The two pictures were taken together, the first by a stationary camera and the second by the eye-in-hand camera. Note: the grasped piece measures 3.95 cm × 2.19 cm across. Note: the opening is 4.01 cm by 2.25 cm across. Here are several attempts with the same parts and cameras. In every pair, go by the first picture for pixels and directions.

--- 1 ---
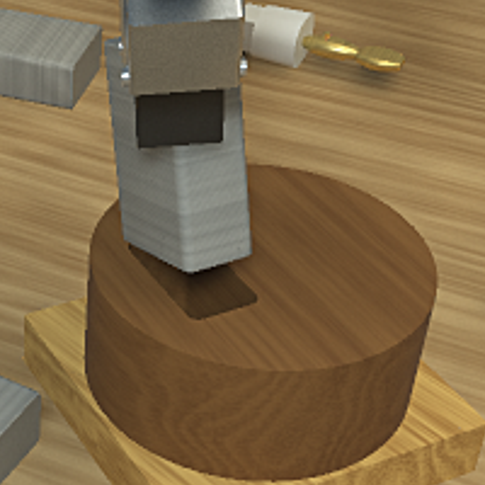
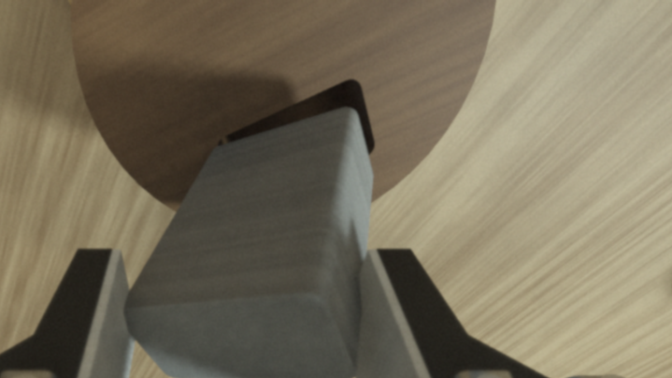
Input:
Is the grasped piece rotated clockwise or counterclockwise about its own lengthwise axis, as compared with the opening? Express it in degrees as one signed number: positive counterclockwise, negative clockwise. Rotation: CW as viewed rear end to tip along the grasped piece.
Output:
0
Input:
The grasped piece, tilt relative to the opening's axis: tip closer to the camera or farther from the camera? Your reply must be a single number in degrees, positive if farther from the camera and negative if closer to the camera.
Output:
-16
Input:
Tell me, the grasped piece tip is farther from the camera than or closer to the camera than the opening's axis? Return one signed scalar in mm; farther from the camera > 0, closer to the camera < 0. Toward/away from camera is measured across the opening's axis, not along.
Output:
2
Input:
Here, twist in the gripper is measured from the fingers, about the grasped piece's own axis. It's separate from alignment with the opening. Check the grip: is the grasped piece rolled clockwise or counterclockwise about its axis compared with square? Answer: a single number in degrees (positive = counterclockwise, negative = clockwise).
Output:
27
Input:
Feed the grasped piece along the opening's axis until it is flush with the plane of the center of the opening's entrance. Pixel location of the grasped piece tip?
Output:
(183, 266)
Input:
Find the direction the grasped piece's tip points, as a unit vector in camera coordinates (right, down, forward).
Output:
[0.14, 0.92, 0.38]

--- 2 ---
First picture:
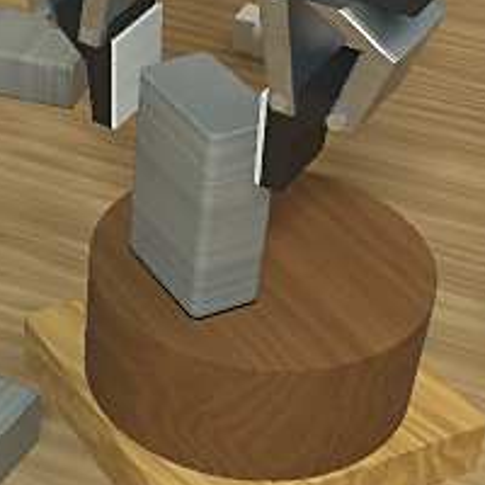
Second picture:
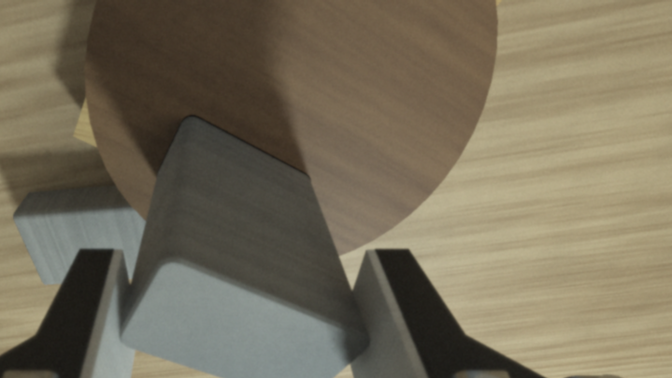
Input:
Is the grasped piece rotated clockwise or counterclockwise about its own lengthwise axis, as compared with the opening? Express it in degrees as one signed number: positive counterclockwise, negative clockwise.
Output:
0
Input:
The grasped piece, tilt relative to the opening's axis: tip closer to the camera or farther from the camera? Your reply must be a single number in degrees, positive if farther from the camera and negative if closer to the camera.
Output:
0
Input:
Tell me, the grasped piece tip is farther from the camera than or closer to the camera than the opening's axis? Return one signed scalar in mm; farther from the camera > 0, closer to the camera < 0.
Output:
0
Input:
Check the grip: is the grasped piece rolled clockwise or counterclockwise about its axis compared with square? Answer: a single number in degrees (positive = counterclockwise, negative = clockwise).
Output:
-28
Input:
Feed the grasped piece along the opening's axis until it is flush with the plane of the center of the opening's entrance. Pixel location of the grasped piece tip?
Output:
(191, 271)
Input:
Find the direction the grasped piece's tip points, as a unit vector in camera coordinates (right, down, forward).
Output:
[0.03, 0.76, 0.65]

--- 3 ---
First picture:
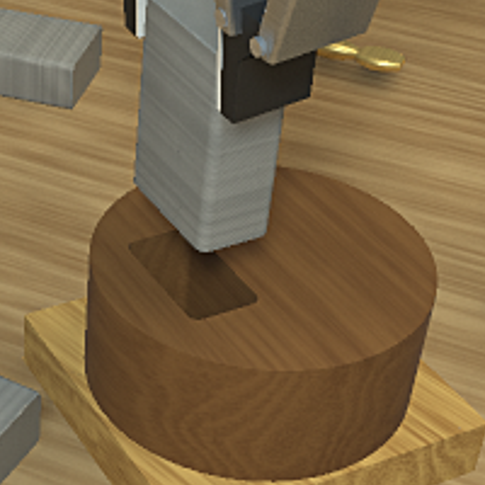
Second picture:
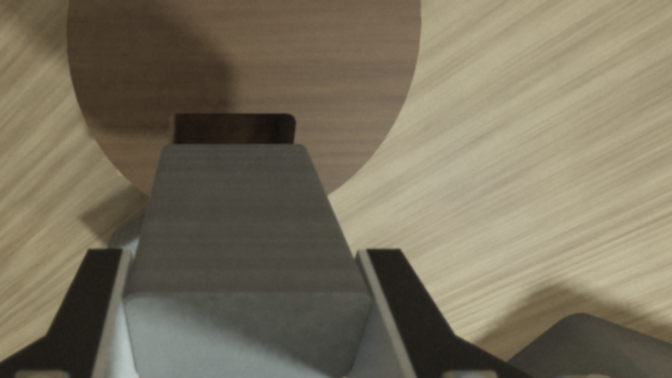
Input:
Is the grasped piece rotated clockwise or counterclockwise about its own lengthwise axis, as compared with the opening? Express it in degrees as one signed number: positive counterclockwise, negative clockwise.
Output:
0
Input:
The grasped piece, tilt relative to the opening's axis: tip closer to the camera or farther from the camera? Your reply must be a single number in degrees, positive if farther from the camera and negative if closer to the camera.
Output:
0
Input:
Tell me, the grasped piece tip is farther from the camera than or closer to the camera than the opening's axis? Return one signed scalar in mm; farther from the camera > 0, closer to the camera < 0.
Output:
0
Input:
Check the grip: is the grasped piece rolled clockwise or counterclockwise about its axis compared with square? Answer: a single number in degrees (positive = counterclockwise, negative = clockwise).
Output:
0
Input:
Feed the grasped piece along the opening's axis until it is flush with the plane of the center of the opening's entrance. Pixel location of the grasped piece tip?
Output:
(191, 271)
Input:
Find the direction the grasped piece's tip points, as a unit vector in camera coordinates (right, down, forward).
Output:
[0.03, 0.76, 0.64]

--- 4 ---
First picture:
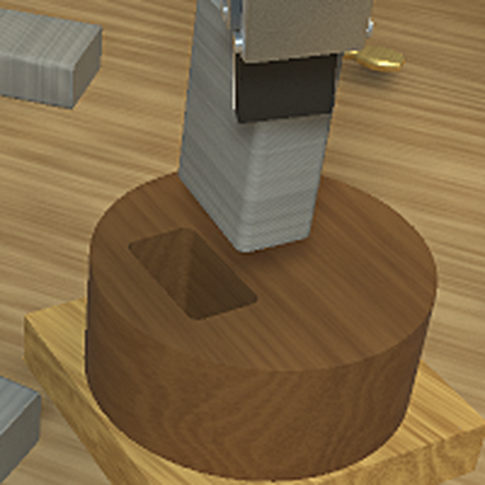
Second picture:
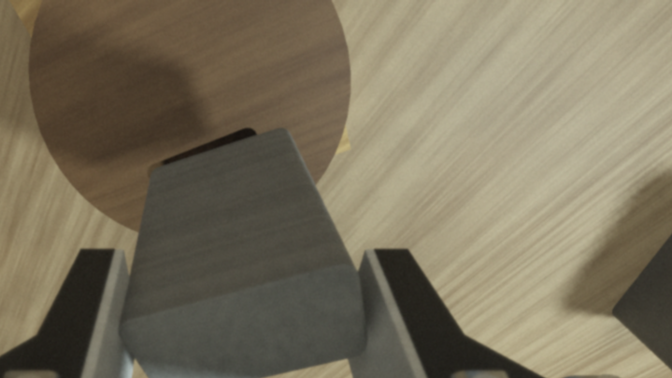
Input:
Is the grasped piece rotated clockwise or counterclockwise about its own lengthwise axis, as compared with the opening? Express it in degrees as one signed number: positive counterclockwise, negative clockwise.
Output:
-4
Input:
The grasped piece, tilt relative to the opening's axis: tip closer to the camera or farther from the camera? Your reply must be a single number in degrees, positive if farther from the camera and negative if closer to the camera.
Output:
2
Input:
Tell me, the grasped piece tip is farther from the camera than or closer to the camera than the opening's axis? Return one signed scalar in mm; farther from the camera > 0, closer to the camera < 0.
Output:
-3
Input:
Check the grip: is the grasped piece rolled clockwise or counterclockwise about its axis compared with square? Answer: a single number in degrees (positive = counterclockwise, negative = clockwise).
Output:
18
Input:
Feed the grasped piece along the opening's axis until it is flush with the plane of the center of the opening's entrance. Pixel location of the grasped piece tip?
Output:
(231, 282)
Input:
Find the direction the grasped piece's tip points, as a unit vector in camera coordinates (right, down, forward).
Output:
[0.02, 0.74, 0.67]
